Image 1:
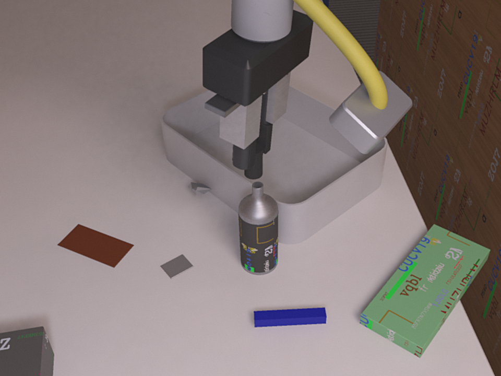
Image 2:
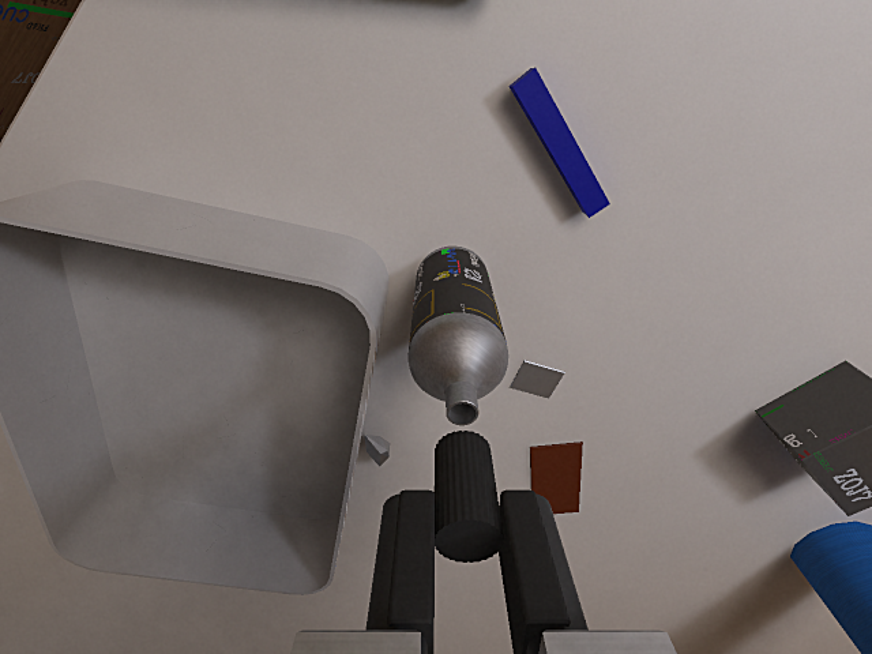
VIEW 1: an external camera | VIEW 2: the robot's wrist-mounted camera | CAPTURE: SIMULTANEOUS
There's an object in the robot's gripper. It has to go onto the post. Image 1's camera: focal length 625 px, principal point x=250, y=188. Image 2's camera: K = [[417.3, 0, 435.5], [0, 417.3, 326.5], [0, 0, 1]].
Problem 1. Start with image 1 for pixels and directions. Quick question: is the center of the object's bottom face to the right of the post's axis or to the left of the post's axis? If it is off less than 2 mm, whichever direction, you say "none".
Left
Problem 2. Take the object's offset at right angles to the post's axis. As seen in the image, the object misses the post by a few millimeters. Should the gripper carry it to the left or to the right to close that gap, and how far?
To the right, 4 mm
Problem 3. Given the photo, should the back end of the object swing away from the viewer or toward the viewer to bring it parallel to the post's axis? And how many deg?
Away, 1°
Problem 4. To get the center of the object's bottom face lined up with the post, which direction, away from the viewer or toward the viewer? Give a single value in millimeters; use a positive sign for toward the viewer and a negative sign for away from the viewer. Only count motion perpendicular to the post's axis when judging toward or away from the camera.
3
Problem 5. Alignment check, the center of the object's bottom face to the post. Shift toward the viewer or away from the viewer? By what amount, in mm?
Toward, 3 mm
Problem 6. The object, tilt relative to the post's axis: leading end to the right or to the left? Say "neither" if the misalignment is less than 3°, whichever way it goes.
neither
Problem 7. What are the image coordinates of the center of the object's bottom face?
x=253, y=173
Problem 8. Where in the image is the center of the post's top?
x=257, y=184
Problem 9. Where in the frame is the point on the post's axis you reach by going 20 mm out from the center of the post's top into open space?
x=257, y=169
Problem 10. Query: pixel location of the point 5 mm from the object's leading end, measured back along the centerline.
x=253, y=169
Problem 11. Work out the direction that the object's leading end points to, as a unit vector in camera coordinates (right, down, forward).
[0.01, 0.75, 0.66]
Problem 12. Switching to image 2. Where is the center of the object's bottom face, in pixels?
x=462, y=451
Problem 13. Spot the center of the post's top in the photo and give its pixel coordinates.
x=462, y=413
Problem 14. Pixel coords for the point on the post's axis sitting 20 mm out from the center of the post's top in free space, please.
x=466, y=460
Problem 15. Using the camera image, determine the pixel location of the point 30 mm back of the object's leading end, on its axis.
x=468, y=538
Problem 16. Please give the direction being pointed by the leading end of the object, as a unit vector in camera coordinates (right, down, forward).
[0.00, -0.49, 0.87]
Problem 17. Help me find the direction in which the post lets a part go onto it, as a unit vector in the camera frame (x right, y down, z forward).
[0.00, -0.51, 0.86]
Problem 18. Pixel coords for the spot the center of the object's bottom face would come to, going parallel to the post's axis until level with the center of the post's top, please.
x=460, y=425
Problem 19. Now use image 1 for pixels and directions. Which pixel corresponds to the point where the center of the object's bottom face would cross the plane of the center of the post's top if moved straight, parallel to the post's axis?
x=253, y=182
